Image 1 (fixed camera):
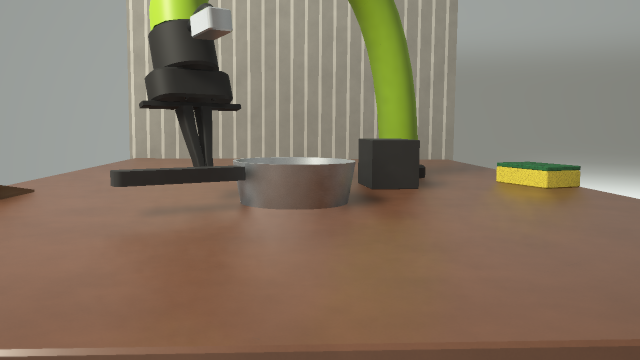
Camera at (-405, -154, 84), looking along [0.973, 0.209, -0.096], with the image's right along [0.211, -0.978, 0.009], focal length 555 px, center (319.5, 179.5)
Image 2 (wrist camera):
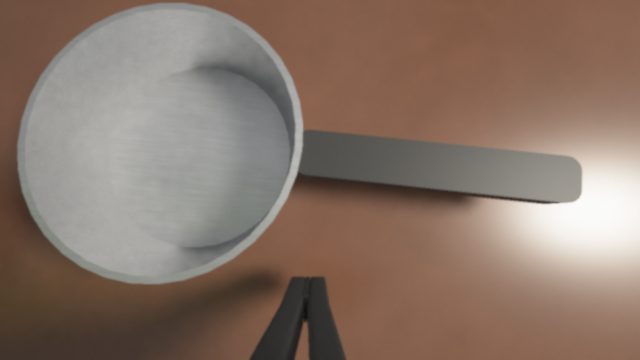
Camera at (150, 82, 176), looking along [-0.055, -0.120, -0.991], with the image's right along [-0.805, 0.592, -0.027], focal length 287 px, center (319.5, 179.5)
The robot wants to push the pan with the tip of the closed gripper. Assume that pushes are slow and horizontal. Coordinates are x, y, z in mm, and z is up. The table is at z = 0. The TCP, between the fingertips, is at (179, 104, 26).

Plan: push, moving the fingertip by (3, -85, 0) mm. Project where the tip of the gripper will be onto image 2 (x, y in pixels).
(211, 158)

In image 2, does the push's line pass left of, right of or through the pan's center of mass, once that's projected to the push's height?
Through it

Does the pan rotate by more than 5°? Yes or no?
No
